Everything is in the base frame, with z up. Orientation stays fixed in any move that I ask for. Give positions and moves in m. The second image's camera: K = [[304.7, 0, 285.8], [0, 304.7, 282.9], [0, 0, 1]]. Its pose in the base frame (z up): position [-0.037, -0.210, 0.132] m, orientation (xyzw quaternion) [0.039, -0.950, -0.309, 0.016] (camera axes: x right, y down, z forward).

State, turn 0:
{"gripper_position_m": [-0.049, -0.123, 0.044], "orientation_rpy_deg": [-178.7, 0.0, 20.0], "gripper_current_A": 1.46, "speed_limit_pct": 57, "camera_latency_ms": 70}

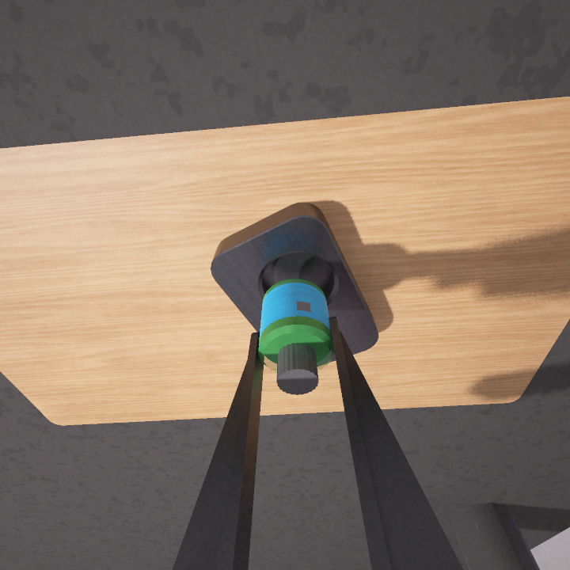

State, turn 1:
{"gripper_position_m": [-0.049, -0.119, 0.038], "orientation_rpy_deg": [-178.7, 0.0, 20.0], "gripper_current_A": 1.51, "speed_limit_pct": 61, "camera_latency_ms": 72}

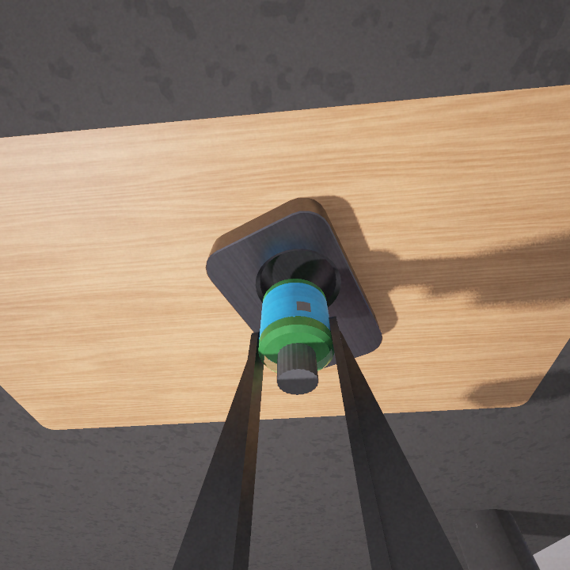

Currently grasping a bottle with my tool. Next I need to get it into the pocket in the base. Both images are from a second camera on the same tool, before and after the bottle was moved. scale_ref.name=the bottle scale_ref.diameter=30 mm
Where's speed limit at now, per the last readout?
61%
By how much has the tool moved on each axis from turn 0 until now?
[0.000, 0.004, -0.006]
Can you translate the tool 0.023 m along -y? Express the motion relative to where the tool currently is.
[0.000, -0.023, 0.000]
